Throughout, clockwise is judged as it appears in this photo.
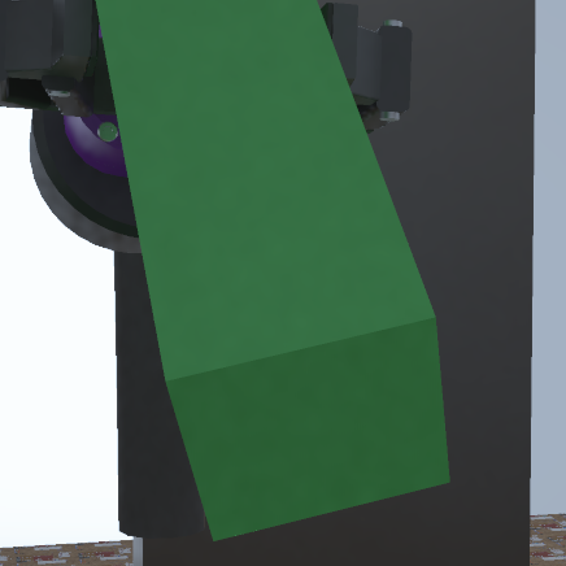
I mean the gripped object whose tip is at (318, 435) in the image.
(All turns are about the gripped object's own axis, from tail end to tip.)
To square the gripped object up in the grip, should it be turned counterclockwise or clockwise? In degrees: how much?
17° clockwise
